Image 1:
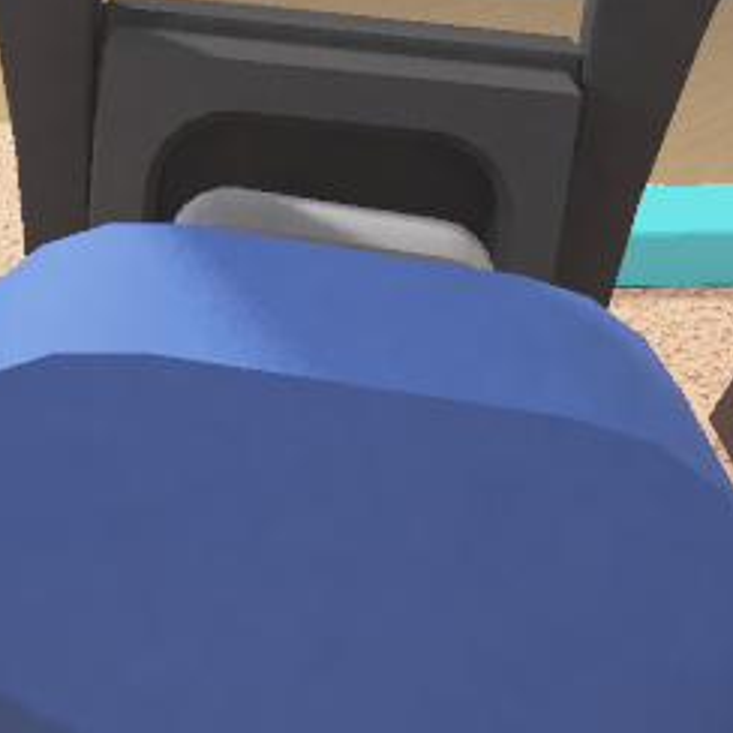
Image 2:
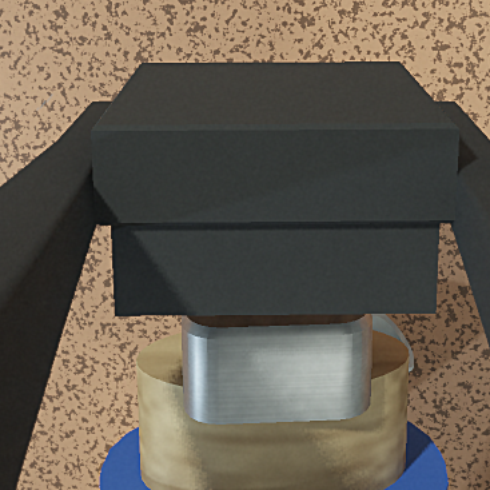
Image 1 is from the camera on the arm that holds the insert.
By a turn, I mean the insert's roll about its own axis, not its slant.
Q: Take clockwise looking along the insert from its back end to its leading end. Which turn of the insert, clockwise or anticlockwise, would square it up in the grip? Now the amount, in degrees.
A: 8° anticlockwise
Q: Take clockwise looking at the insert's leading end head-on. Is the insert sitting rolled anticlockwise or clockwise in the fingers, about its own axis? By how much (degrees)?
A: 8° anticlockwise
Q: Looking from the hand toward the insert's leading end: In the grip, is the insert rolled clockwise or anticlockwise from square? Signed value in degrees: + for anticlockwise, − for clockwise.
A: -8
